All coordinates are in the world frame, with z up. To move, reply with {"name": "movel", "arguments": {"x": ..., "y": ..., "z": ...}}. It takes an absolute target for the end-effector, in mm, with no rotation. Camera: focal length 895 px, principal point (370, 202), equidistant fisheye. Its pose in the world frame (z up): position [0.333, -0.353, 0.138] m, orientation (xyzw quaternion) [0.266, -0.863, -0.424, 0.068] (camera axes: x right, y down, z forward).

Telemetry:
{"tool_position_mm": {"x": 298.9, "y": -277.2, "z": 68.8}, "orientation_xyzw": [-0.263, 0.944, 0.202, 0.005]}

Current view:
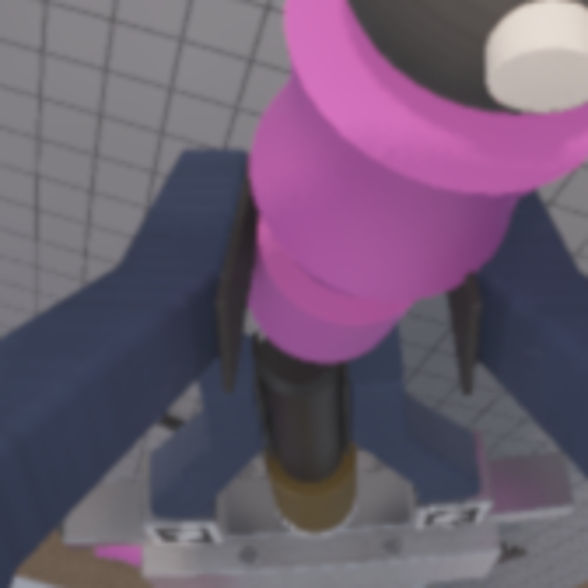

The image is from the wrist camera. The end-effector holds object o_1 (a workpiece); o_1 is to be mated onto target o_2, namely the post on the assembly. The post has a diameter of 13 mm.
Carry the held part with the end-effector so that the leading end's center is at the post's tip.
{"name": "movel", "arguments": {"x": 292.7, "y": -258.0, "z": 68.4}}
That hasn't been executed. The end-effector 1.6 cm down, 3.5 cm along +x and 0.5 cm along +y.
{"name": "movel", "arguments": {"x": 333.9, "y": -272.2, "z": 52.8}}
